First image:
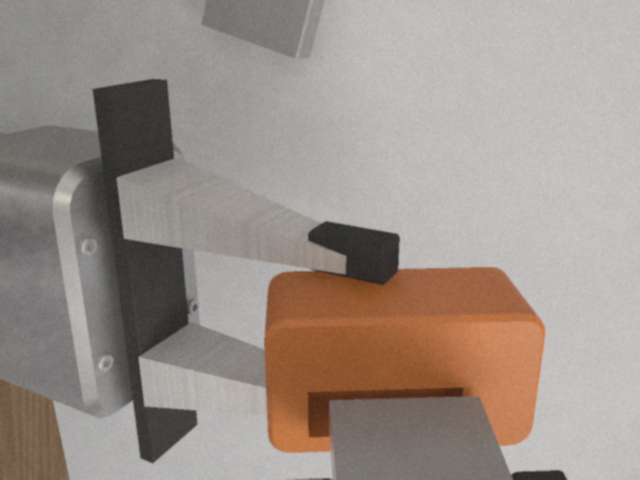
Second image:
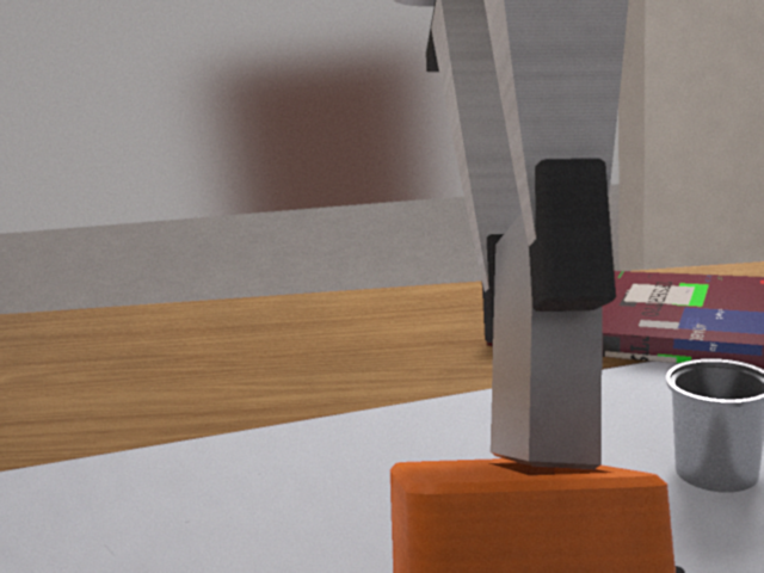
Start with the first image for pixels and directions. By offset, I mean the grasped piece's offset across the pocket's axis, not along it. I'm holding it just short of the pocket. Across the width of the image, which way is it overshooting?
To the right.

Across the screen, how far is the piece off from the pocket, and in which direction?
4 mm to the right

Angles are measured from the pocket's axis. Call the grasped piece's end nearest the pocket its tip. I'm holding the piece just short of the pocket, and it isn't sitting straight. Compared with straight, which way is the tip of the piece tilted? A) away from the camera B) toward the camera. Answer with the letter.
B

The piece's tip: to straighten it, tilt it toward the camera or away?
Away, by 5°.

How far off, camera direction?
1 mm too far from the camera.
